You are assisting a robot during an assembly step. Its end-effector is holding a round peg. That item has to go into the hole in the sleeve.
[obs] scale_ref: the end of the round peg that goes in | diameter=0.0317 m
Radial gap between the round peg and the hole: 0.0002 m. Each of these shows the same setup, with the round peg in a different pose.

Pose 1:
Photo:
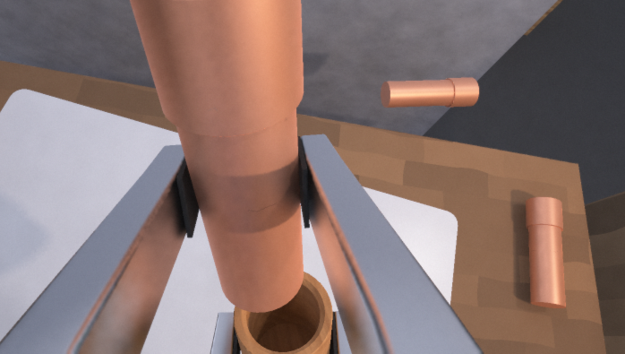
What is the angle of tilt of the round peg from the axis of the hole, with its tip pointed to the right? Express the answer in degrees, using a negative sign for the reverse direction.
1
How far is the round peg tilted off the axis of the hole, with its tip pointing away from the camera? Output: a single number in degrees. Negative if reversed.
-3
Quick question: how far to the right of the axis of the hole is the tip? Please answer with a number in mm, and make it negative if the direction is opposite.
-6.6
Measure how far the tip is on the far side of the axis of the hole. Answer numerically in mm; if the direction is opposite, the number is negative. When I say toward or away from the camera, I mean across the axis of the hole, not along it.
1.5
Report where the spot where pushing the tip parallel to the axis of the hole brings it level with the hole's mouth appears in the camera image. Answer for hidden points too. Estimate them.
(267, 310)
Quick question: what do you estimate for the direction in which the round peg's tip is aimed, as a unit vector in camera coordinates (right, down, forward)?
[0.04, 0.76, 0.65]
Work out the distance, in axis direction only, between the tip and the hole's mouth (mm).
31.6

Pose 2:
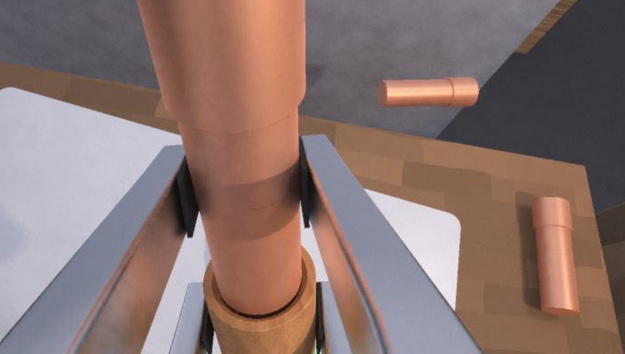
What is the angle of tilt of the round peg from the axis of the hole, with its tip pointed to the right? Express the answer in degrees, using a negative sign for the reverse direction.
0
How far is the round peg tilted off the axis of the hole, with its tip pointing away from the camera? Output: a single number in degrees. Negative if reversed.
-1
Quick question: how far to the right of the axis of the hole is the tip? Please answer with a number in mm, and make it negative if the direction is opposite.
0.0
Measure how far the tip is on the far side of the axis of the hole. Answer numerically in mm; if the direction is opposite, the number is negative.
0.1
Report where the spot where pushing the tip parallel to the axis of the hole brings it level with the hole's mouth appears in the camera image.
(259, 275)
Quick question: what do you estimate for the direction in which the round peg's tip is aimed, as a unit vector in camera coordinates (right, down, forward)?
[0.02, 0.77, 0.63]
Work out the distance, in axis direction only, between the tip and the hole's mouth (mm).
0.3

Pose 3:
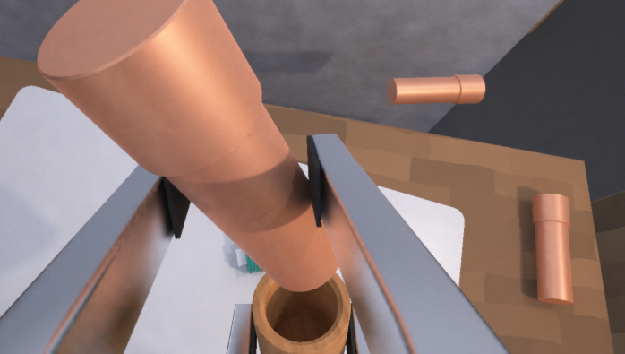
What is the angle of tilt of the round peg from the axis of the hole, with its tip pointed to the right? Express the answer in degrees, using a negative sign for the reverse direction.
19
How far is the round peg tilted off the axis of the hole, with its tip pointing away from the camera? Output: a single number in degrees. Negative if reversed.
7
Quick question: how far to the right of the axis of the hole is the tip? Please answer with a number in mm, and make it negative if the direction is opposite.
1.4
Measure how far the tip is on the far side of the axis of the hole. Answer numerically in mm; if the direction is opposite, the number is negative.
5.6
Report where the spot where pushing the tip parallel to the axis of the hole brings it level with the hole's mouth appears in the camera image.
(304, 290)
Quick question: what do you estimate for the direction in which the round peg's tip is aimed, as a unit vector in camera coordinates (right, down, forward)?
[0.34, 0.59, 0.73]
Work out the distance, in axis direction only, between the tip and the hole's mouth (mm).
31.0
